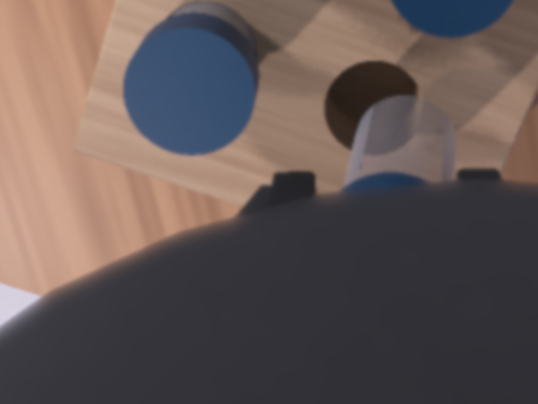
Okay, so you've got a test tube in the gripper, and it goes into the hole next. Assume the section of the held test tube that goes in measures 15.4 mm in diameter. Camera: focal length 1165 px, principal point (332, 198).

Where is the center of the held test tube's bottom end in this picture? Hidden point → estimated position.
(406, 139)
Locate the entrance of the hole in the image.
(373, 108)
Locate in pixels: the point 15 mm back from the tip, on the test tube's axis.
(400, 180)
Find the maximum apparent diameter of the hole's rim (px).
100 px
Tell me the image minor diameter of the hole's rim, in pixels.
95 px
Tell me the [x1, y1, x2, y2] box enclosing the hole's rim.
[324, 60, 423, 155]
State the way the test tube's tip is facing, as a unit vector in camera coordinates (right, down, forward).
[0.11, -0.43, 0.89]
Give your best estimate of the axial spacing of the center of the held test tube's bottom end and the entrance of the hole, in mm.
9 mm
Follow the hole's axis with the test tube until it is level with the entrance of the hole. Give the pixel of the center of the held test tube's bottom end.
(402, 121)
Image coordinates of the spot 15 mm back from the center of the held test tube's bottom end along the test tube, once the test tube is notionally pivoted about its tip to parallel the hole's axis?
(412, 173)
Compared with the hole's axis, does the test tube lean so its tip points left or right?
right
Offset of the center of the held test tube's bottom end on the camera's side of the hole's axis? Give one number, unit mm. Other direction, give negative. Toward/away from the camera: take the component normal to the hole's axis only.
-3
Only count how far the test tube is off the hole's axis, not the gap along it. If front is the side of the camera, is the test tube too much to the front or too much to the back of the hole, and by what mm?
Too much to the back, 3 mm.
